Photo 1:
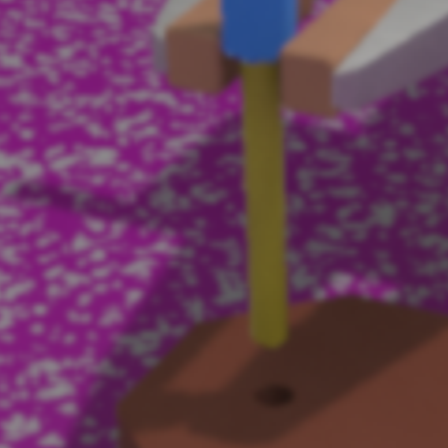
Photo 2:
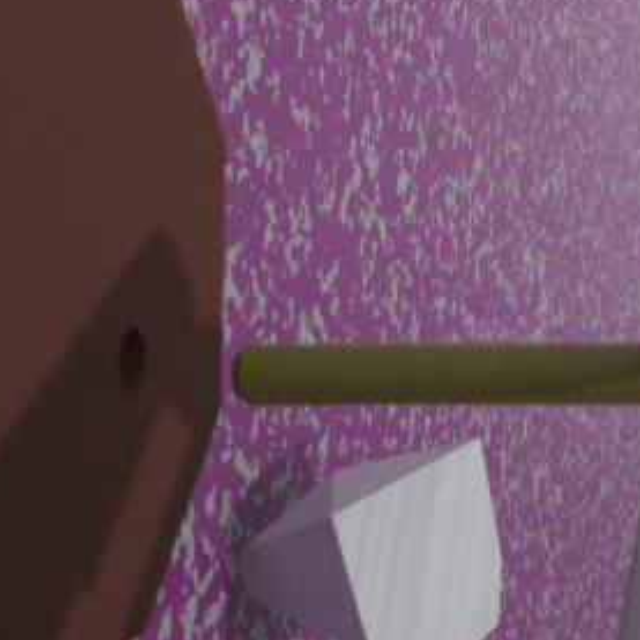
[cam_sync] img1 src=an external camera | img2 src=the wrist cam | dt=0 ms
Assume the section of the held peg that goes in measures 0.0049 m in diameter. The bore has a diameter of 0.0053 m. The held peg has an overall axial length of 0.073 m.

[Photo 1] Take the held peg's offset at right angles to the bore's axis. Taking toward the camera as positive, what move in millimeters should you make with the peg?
0.7 mm

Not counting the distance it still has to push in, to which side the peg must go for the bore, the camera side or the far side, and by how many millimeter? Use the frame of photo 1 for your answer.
To the camera side, 0.7 mm.

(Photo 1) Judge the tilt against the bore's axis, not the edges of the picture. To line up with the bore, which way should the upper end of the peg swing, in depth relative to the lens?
Away from the lens
